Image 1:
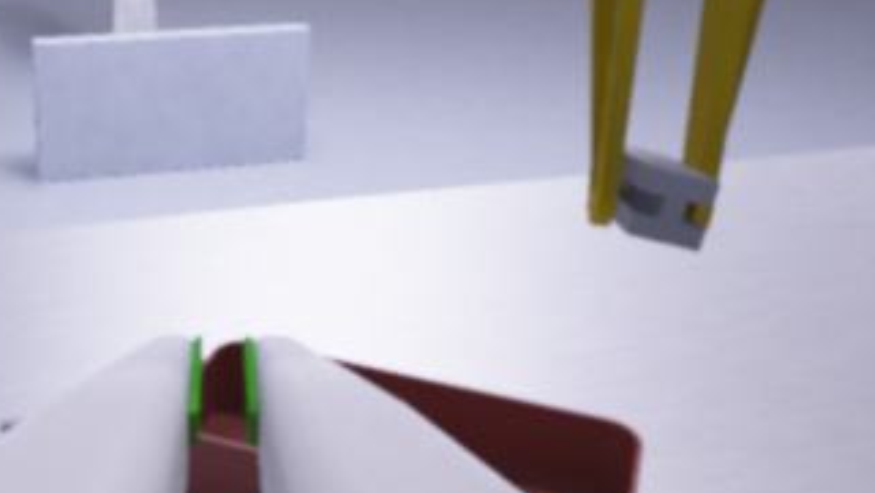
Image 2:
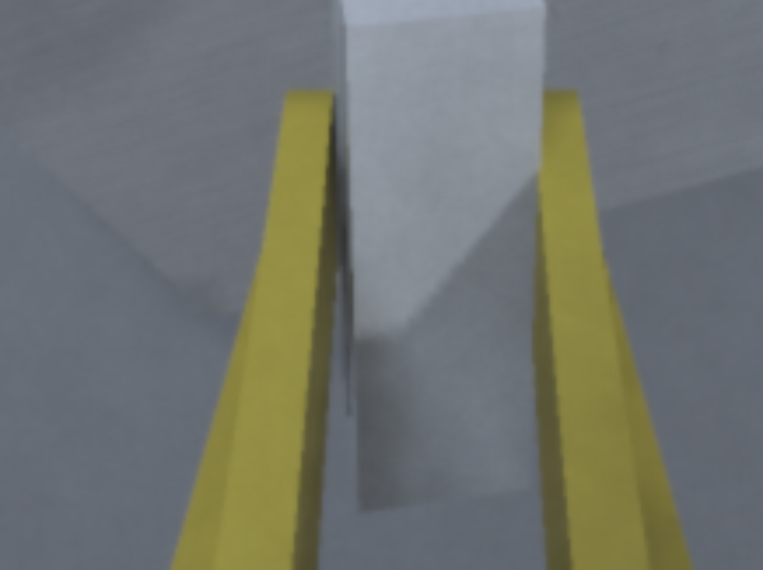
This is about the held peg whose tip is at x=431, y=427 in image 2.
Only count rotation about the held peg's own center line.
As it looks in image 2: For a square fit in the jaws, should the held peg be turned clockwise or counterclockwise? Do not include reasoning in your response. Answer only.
Clockwise
